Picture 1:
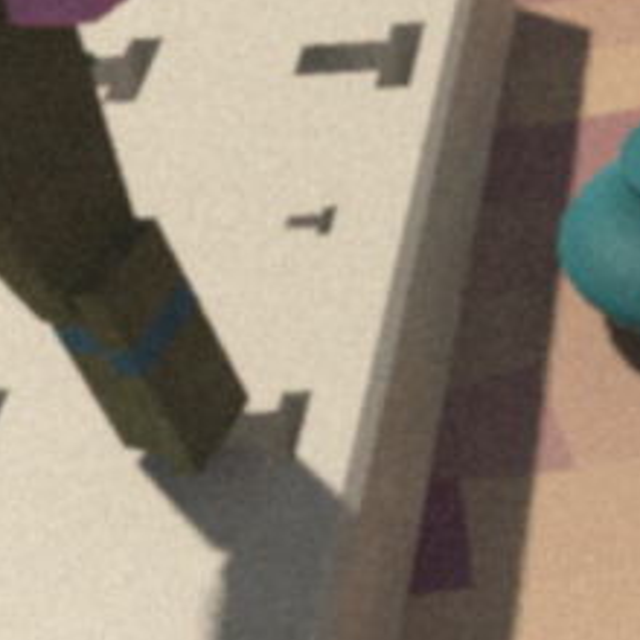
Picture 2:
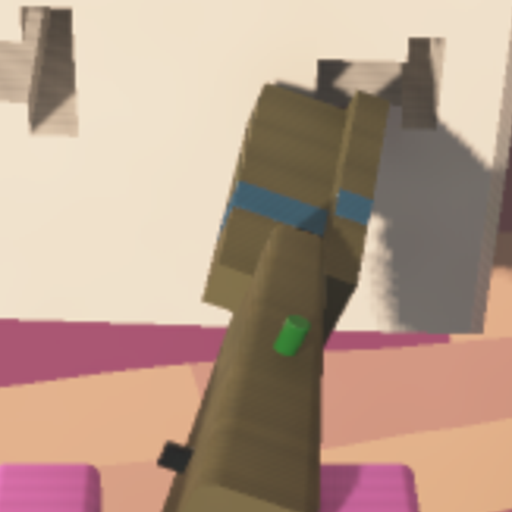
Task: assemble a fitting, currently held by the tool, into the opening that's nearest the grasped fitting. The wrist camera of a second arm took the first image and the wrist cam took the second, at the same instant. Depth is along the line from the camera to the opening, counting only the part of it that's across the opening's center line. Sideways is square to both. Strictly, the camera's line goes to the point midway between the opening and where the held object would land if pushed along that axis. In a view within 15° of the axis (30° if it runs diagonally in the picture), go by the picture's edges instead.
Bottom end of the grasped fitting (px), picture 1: (181, 436)
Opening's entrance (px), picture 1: (248, 428)
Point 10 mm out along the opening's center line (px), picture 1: (224, 357)
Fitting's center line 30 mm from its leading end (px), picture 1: (50, 206)
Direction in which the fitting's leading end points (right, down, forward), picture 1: [0.23, 0.67, 0.70]
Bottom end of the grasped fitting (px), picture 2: (313, 119)
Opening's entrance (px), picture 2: (378, 83)
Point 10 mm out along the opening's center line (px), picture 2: (381, 155)
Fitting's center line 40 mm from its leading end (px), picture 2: (241, 447)
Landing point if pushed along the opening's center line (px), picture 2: (313, 104)
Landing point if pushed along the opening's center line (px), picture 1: (187, 450)
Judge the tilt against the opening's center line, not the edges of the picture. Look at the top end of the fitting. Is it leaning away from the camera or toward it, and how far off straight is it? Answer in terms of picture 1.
Away from the camera, 4 degrees
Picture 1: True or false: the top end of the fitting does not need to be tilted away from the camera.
True
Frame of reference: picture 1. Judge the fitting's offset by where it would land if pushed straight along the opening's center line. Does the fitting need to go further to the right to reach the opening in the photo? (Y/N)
Y
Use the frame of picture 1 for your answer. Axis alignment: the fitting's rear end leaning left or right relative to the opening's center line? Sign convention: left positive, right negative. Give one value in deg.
7
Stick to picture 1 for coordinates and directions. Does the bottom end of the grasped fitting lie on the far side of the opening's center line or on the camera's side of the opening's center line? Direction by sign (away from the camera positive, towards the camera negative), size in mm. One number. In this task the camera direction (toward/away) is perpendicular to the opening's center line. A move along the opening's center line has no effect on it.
-0.2
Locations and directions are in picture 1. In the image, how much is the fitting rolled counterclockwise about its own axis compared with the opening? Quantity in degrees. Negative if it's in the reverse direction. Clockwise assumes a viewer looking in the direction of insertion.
-16
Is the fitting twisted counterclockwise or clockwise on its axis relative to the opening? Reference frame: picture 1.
Clockwise
